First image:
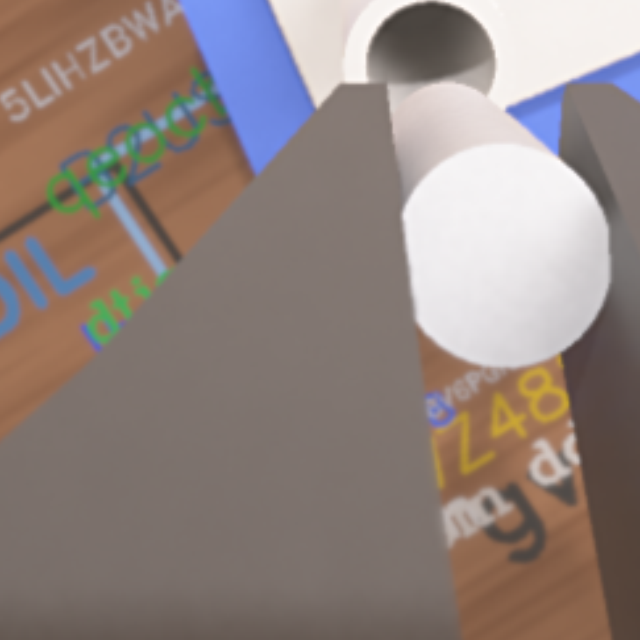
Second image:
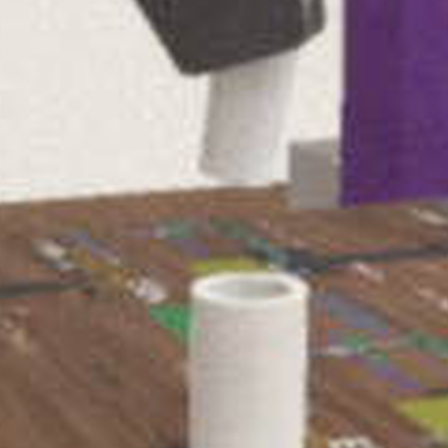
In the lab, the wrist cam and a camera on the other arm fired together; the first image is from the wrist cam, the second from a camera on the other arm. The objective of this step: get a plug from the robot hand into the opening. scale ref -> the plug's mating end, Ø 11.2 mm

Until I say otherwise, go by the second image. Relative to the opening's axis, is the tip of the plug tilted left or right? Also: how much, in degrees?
Left, 9°
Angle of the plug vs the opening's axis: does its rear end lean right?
Yes
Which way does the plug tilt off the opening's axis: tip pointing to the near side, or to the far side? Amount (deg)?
Far side, 1°
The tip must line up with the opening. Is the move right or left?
Right
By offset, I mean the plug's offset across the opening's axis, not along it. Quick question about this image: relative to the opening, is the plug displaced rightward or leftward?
It's displaced leftward.
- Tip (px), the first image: (447,147)
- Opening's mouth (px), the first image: (430,64)
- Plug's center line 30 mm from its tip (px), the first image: (496,241)
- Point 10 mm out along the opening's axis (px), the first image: (441,98)
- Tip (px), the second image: (234,176)
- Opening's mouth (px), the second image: (249,288)
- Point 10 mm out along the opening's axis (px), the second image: (250,217)
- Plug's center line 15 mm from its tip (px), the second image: (253,67)
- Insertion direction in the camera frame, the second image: [0.00, 0.97, 0.25]
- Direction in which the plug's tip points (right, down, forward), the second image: [-0.16, 0.95, 0.28]
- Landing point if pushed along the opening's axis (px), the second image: (233,287)
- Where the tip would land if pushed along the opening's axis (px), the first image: (431,88)
